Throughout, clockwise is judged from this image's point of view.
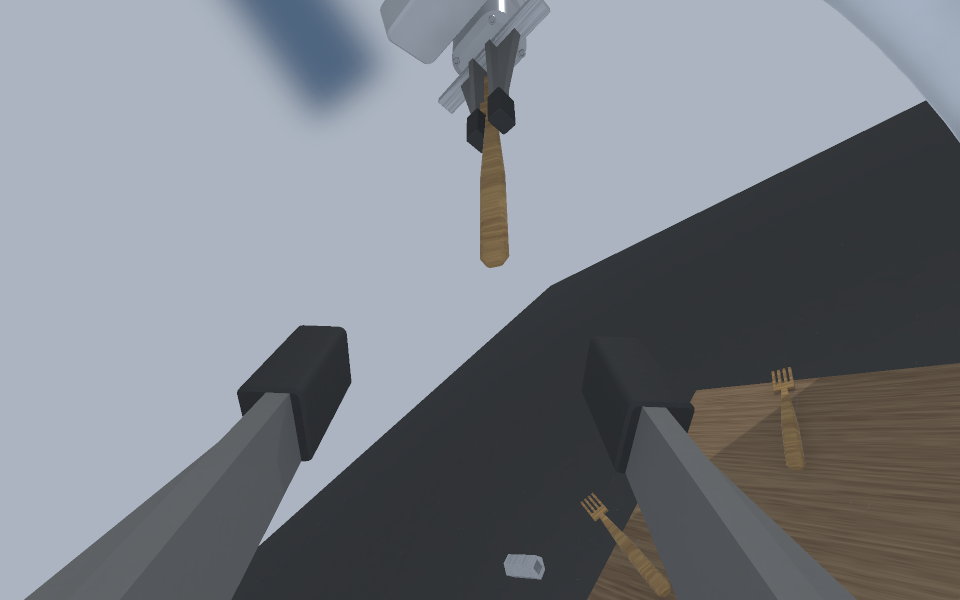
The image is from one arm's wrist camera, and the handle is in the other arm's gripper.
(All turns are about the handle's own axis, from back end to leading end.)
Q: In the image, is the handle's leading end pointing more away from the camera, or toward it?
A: toward

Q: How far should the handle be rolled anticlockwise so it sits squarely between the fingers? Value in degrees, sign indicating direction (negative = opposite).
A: +27.1

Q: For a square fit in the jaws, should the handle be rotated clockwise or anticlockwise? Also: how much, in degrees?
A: anticlockwise, 27.1°
